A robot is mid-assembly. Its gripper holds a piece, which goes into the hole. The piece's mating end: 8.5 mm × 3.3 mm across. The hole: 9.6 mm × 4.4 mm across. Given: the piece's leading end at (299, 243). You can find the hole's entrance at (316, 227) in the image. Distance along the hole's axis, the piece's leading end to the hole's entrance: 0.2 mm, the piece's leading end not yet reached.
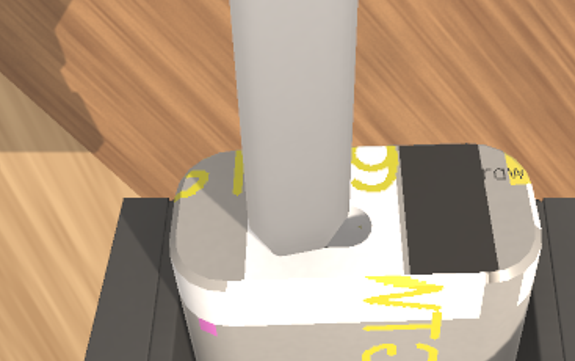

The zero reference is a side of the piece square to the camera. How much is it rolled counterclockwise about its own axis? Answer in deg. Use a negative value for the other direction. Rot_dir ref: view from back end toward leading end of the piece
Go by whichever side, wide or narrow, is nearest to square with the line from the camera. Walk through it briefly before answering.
Across its leading end, its midline runs from (270, 248) to (328, 238)
Square to the camera, that would run from (270, 244) to (328, 242)
So it's rolled about 11° counterclockwise
Final answer: 11

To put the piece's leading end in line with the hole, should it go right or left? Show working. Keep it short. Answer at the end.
Leading end at (299, 243), hole at (316, 227)
Gap along the axis ≈ 0.2 mm
Pushed straight in, it lands at (299, 245)
Its miss has a component of 18.2 px left
Scale that way ≈ 11.51 px/mm
Offset = 18.2 / 11.51 = 1.6 mm
Final answer: right

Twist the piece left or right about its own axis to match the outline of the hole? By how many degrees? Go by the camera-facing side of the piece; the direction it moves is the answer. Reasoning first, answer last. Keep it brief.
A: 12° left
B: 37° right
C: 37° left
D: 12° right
Across its leading end, its midline runs from (270, 248) to (328, 238)
Matched to the hole, that would run from (270, 243) to (328, 243)
So it's rolled about 12° right
Final answer: A

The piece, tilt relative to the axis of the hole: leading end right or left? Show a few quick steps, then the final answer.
Leading end at (299, 243)
20 mm back along its center line: (296, 77)
If it were straight, that would be at (286, 77)
The difference has a component of 10.1 px right
At about 14.11 px/mm, that's 10.1 / 14.11 = 0.7 mm
Its back end leans asin(0.7 / 20) = 2° that way, so its leading end points left
Final answer: left

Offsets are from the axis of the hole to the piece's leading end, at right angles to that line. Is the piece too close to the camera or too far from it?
Too close

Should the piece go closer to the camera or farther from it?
Farther

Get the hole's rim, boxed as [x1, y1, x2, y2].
[262, 206, 371, 248]

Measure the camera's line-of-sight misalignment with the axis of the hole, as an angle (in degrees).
37°

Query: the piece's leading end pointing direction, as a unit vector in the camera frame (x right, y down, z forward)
[-0.03, 0.70, 0.71]

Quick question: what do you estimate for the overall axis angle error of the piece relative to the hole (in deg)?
2°
